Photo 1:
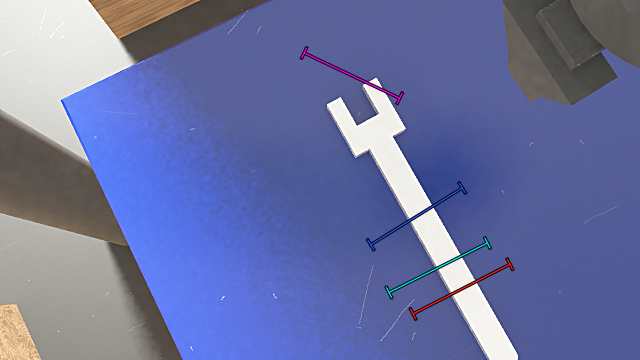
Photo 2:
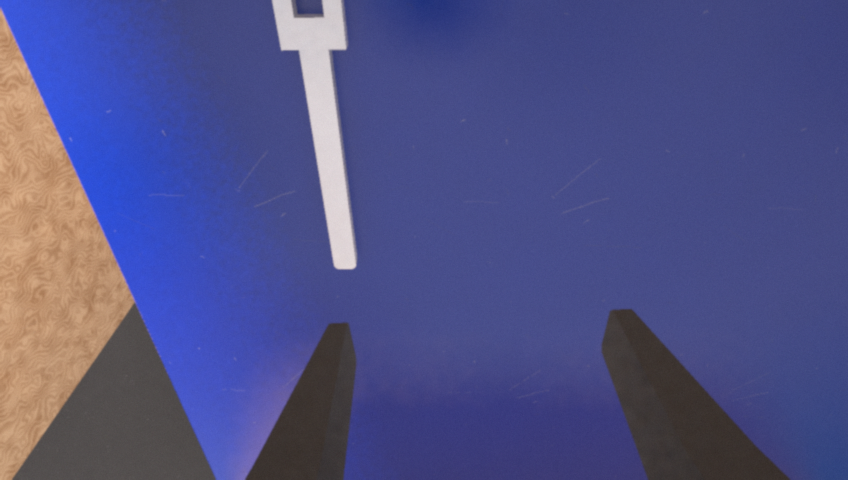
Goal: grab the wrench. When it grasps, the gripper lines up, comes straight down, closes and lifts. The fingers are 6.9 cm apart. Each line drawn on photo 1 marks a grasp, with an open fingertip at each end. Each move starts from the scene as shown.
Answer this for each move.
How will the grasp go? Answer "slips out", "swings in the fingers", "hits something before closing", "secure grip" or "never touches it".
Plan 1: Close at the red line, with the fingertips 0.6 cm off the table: secure grip
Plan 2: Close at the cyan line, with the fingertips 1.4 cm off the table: never touches it
